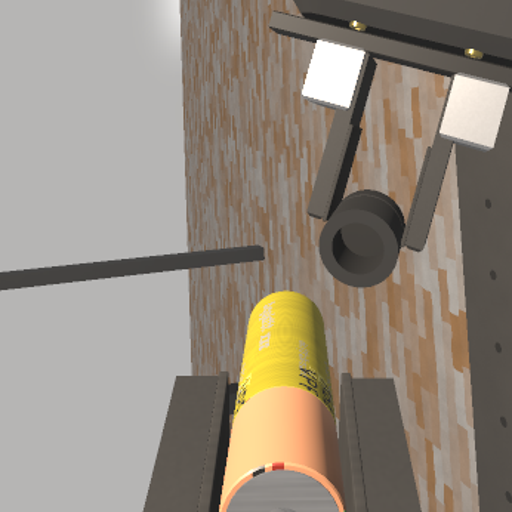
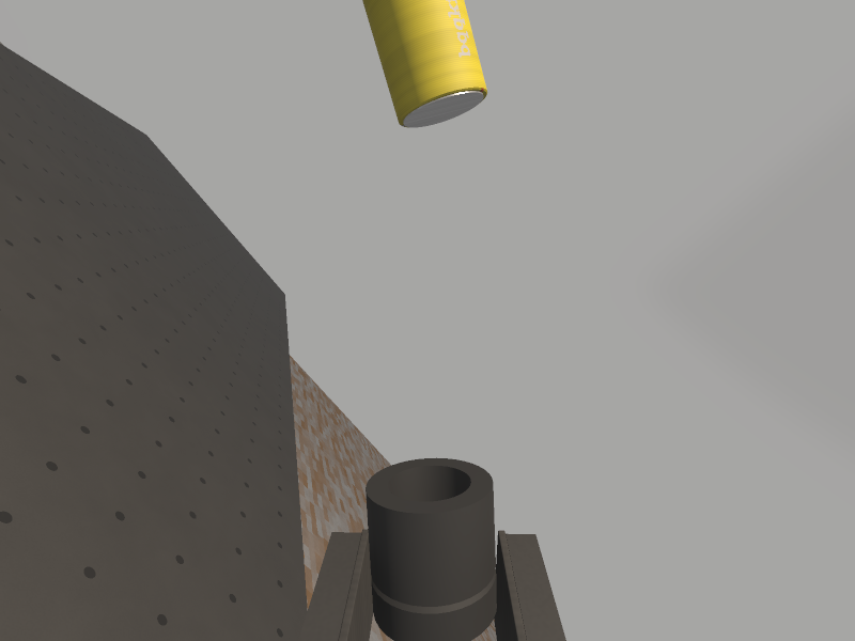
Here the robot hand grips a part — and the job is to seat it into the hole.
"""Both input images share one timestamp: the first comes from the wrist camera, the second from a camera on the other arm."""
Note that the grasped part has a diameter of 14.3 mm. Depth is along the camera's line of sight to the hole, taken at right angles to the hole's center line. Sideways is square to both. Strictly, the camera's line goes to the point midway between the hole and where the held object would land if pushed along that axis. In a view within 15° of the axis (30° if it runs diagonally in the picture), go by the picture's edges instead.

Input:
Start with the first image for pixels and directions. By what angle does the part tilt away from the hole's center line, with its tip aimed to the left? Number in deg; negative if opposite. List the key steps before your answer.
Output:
Tip at x=286, y=327
30 mm back along its center line: x=284, y=420
If it were straight, that would be at x=229, y=422
The difference has a component of 47.4 px to the right
At about 7.23 px/mm, that's 47.4 / 7.23 = 6.6 mm
Its tail end leans asin(6.6 / 30) = 13° that way, so its tip points to the left
Final answer: 13
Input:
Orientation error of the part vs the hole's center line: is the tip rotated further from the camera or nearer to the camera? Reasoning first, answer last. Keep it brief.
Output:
Tip at x=286, y=327
30 mm back along its center line: x=284, y=420
If it were straight, that would be at x=229, y=422
The difference has a component of 27.2 px nearer to the camera
At about 6.23 px/mm, that's 27.2 / 6.23 = 4.4 mm
Its tail end leans asin(4.4 / 30) = 8° that way, so its tip points further from the camera
Final answer: further
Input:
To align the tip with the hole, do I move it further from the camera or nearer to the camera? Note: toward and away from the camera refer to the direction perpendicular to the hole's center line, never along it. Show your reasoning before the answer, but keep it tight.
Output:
The first image: tip at x=286, y=327, hole at x=357, y=248
The second image: tip at x=443, y=111, hole at x=429, y=481
Let g be the gap along the axis, d the offset away from the first image's camera, and s the offset to the right in the first image
s ≈ -5.9 mm
In the first image it looks 19.1 mm out along the axis: 0.36 g + 0.93 d + 0.04 s = 19.1
In the second image it looks 54.3 mm out along the axis: 0.91 g + 0.39 d + 0.1 s = 54.3
Solving: g = 61.6 mm, d = -3.1 mm
Final answer: further
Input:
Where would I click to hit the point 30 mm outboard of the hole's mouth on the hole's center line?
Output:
x=337, y=291
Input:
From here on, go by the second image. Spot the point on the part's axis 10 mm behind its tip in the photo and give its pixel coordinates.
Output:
x=424, y=42
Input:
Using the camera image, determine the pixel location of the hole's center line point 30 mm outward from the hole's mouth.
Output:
x=421, y=314
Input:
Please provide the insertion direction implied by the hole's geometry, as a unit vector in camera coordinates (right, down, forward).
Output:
[0.04, 0.99, 0.10]
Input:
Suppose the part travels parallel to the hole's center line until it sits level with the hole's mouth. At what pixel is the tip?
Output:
x=458, y=492
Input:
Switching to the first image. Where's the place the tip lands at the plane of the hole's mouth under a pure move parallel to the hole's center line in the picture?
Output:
x=344, y=228
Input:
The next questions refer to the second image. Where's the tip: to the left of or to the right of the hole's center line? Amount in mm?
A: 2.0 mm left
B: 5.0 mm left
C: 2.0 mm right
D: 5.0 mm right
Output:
D
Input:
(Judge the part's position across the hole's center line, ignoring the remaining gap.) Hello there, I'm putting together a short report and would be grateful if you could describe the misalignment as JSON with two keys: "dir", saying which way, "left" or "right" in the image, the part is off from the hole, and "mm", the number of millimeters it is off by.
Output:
{"dir": "right", "mm": 5.0}
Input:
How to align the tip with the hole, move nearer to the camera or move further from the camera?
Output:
further
